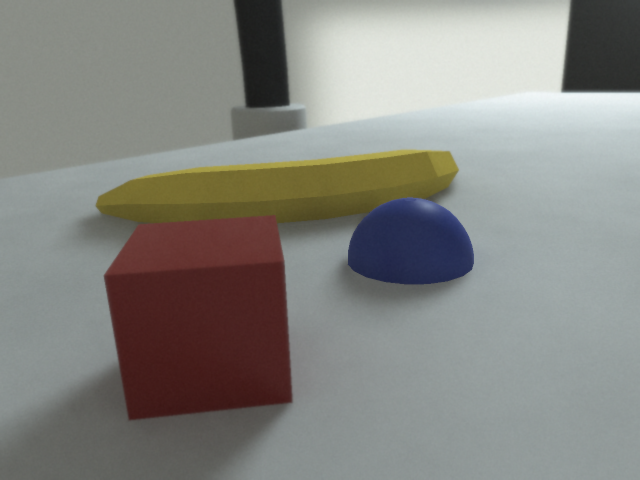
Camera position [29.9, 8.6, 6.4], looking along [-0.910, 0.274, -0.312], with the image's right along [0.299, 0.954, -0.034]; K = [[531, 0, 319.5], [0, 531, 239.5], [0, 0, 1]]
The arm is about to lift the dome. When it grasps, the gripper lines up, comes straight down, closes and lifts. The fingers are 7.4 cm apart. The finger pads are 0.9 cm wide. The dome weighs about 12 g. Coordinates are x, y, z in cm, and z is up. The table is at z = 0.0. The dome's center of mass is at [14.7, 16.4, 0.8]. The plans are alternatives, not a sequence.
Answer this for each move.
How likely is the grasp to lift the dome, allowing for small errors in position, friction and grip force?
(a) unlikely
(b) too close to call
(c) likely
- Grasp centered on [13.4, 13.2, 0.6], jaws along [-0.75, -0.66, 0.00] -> a
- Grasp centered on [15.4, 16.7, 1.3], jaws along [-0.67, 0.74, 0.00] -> a
